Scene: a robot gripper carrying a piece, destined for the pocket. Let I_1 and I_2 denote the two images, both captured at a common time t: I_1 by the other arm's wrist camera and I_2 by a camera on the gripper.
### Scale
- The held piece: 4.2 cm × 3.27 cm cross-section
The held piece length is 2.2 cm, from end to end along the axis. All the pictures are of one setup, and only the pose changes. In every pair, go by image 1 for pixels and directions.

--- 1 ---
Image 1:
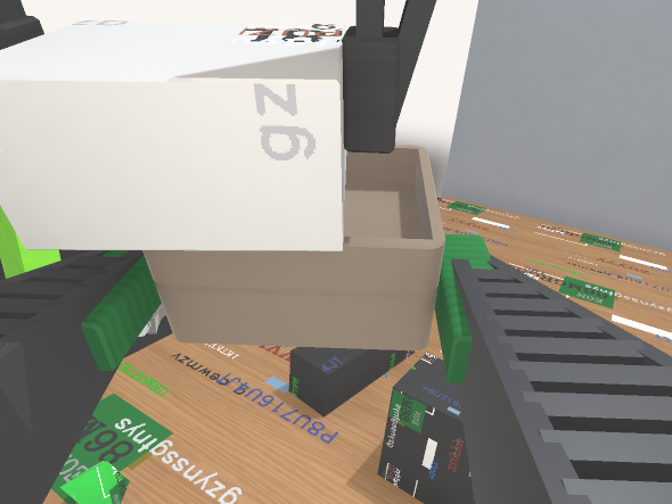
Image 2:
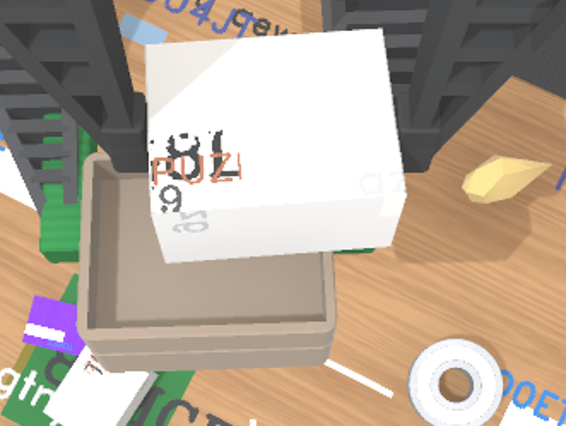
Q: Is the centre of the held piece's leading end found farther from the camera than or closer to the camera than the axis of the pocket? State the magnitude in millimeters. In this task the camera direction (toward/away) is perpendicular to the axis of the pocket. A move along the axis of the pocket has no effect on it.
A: Closer, 7.1 mm

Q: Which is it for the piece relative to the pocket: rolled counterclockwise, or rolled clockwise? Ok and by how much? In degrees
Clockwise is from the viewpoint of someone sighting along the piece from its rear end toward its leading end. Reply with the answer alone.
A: Counterclockwise, 3°

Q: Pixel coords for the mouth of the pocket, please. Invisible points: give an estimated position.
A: (305, 182)

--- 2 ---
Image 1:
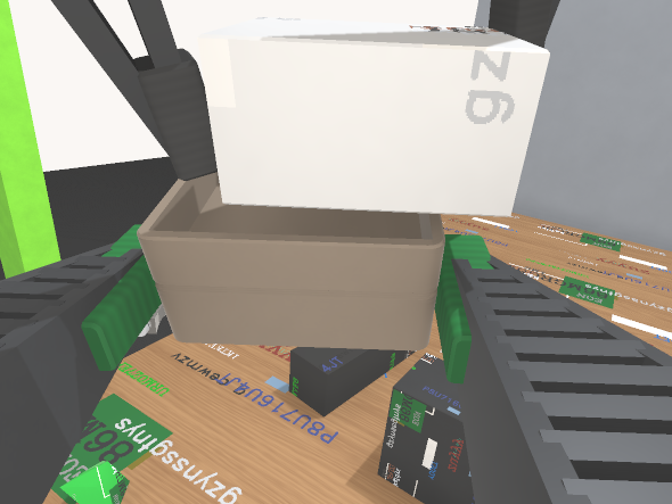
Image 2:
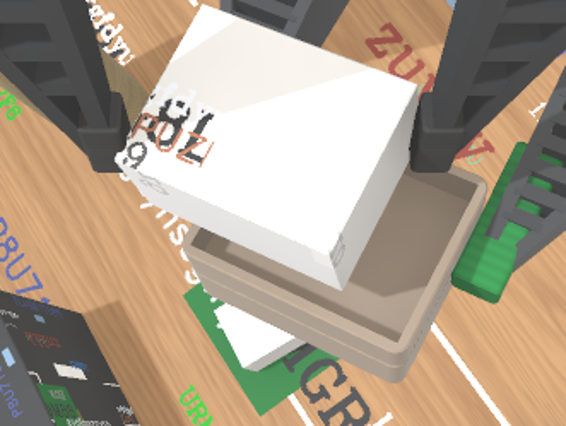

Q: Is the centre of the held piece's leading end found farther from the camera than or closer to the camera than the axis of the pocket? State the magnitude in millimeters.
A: Closer, 3.4 mm

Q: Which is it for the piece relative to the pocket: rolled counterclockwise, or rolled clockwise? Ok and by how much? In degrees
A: 0°

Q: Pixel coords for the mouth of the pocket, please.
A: (305, 182)

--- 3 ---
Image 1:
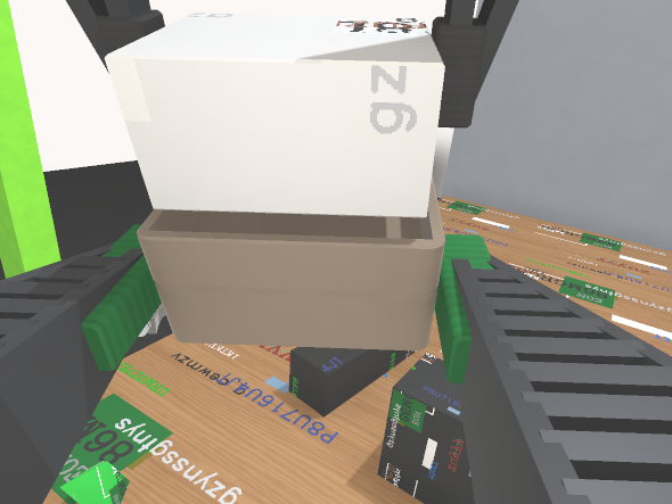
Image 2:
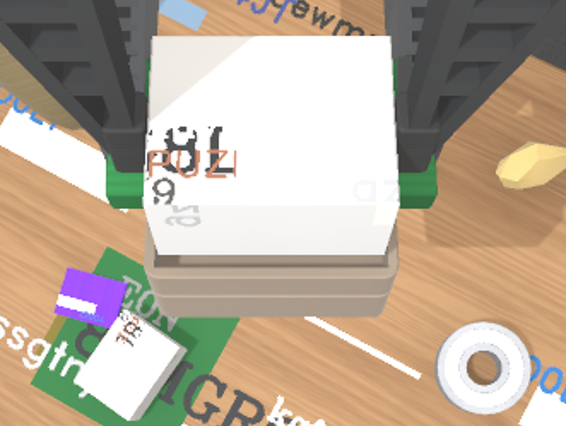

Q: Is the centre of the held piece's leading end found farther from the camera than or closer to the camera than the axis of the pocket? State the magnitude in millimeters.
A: 0.0 mm

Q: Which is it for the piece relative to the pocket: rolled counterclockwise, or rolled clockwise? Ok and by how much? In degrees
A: 0°

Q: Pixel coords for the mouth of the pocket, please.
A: (305, 182)

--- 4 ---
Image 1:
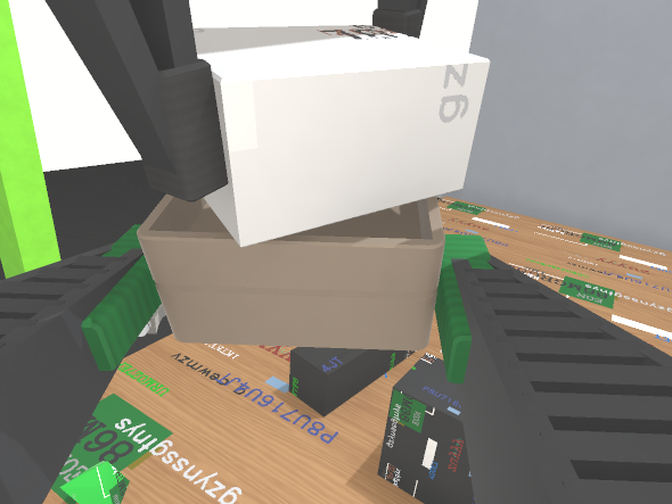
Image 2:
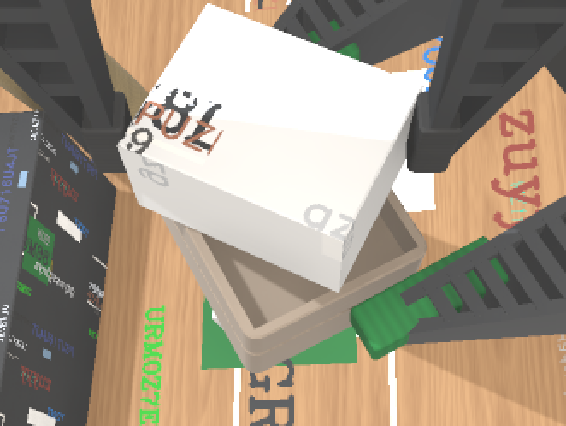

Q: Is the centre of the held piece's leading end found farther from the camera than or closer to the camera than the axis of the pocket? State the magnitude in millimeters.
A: Closer, 0.4 mm

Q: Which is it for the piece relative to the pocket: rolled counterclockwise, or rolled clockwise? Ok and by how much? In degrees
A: Counterclockwise, 35°

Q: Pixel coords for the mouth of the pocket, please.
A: (305, 182)
